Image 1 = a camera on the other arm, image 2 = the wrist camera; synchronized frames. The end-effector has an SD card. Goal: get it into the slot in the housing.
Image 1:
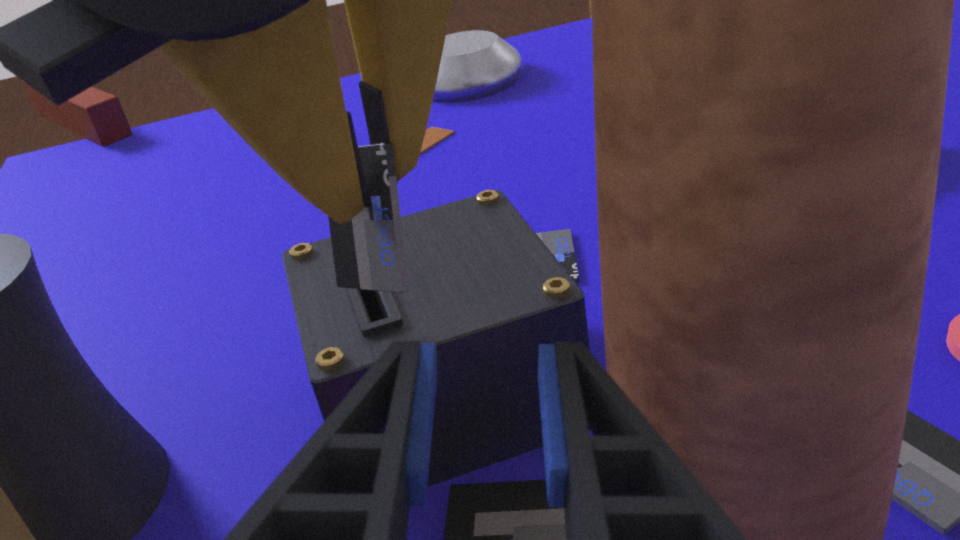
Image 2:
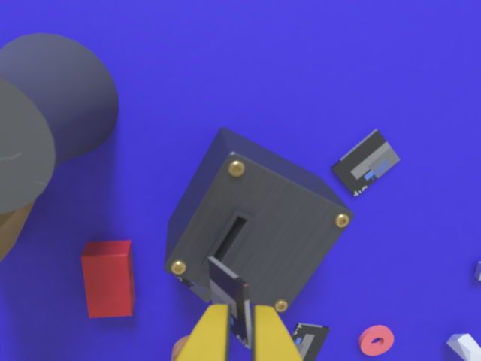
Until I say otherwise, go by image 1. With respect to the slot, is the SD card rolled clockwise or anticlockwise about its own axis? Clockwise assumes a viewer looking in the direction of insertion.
Anticlockwise
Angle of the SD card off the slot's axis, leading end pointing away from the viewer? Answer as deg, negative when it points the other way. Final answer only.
-23
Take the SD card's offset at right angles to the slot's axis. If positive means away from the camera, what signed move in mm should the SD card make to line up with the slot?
+15.4 mm
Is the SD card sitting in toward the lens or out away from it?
in
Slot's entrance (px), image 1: (368, 290)
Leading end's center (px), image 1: (371, 289)
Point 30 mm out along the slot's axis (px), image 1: (339, 183)
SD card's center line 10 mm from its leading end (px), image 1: (366, 245)
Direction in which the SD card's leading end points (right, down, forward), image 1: [0.10, 0.98, 0.14]
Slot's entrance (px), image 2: (228, 242)
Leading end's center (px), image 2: (212, 284)
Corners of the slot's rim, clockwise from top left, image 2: (238, 217), (247, 220), (218, 267), (209, 264)
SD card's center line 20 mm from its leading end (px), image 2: (233, 303)
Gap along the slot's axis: 9.9 mm
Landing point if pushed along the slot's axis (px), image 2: (211, 269)
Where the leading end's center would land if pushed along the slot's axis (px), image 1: (381, 324)
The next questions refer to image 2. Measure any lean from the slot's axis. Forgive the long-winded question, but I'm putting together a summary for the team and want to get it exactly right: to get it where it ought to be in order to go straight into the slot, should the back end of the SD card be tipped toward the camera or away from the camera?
Away
